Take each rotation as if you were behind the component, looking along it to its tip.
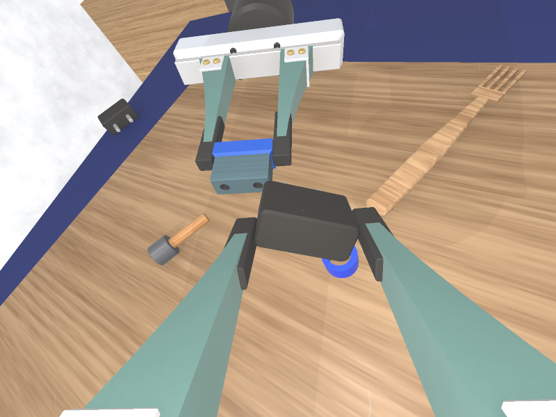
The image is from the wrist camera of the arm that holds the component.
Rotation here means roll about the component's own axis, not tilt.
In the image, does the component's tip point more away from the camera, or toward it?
away

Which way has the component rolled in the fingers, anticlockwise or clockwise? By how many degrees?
19° clockwise

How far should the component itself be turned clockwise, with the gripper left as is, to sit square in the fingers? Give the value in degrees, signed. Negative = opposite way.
-19
